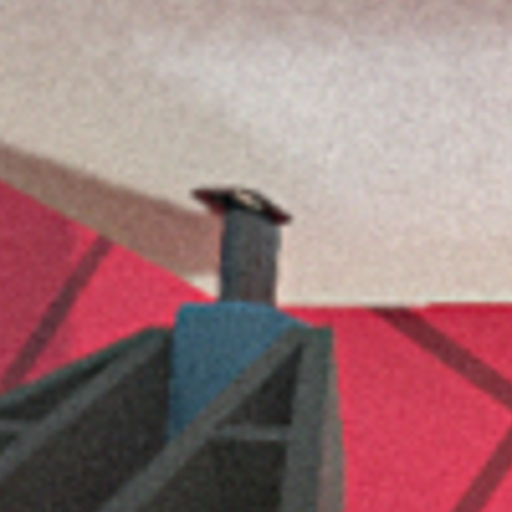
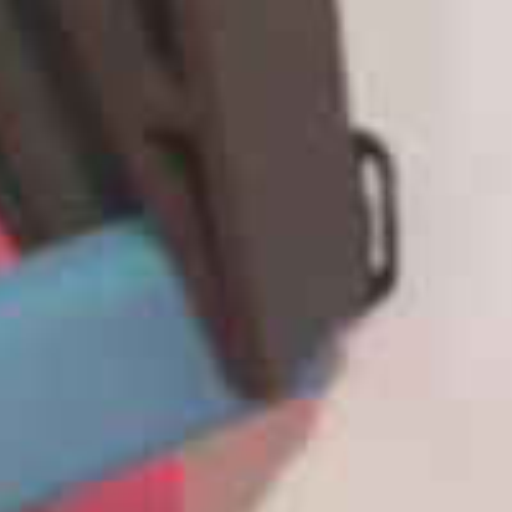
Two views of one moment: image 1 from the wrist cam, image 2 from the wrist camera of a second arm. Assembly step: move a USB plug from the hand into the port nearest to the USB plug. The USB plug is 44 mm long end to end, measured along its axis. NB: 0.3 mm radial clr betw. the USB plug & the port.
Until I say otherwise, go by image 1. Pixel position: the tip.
[253, 218]

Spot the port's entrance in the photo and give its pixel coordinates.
[242, 206]

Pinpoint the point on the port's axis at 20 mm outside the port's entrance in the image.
[225, 485]

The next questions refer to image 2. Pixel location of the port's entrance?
[362, 217]

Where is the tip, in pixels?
[361, 251]

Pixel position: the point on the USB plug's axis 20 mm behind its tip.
[141, 338]

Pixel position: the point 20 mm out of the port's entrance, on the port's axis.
[148, 285]

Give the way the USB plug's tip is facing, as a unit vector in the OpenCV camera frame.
[0.61, -0.19, 0.77]

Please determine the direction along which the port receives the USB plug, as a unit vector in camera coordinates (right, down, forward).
[0.59, -0.14, 0.80]

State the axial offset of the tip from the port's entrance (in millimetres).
0.4 mm

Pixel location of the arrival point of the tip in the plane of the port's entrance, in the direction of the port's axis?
[365, 249]

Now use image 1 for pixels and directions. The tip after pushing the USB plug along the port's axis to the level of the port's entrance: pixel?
[253, 213]

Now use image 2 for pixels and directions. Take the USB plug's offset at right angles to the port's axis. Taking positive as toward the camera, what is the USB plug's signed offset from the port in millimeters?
-0.6 mm

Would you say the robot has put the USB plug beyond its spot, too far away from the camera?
Yes

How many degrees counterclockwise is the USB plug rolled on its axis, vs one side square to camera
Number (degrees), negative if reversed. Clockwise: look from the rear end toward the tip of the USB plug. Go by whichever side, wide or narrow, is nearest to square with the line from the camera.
-26

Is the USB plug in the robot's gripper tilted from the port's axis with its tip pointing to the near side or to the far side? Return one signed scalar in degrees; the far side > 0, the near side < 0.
-2

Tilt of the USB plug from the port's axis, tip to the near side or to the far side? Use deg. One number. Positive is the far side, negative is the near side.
-2

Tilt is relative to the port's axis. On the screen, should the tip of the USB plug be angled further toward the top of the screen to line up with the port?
No
